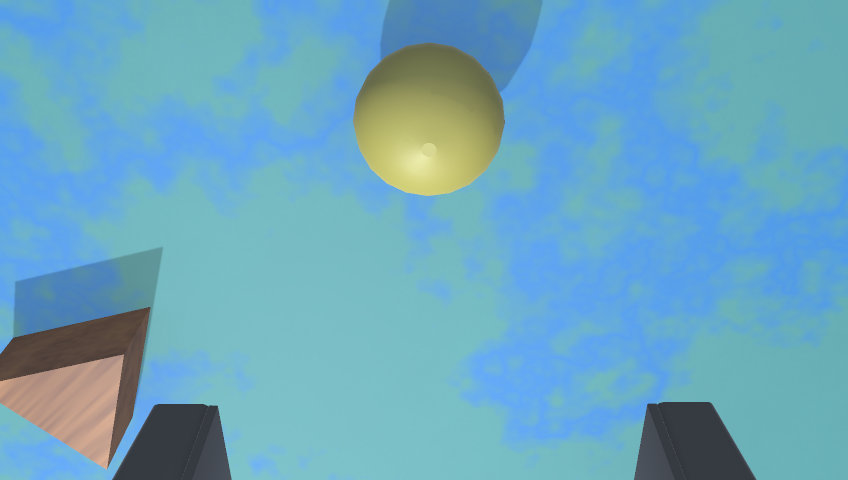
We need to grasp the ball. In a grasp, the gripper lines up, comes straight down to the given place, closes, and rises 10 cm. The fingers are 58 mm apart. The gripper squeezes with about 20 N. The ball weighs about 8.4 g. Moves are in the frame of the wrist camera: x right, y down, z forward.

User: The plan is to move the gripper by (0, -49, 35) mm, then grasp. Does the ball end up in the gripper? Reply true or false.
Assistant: false
